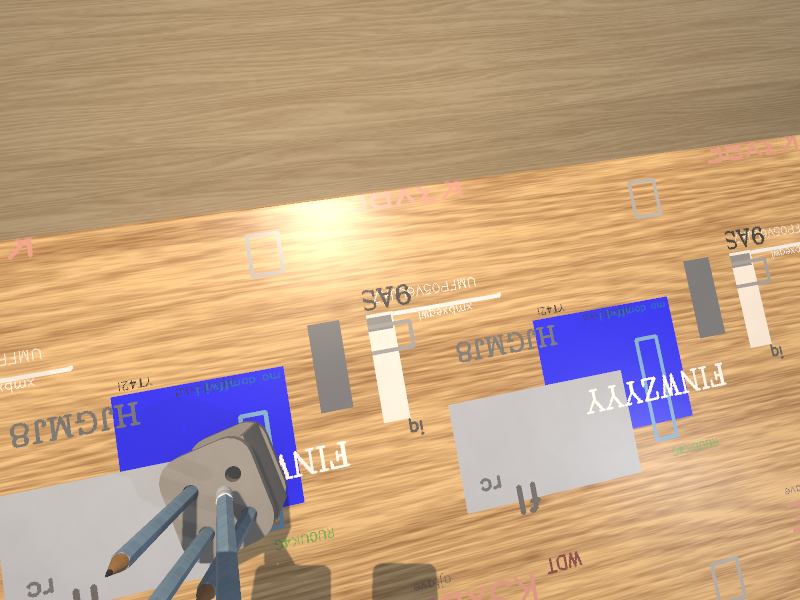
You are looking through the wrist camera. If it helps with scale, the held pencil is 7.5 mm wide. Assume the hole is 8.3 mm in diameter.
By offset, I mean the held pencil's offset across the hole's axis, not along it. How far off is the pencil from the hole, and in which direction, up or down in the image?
4.3 mm down
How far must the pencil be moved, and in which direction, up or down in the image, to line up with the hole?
4.3 mm up
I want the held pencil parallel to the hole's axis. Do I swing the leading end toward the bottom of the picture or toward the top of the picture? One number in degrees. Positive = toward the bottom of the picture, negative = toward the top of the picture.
2
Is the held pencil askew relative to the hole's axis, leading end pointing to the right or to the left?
left
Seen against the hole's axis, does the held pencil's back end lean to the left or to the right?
right
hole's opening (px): (233, 474)
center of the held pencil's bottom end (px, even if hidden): (223, 492)
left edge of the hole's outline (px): (224, 474)
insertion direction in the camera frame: [-0.12, 0.09, 0.99]
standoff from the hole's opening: 15.2 mm
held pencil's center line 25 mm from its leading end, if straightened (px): (207, 512)
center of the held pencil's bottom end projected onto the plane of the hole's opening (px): (232, 482)
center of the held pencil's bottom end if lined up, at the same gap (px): (224, 483)
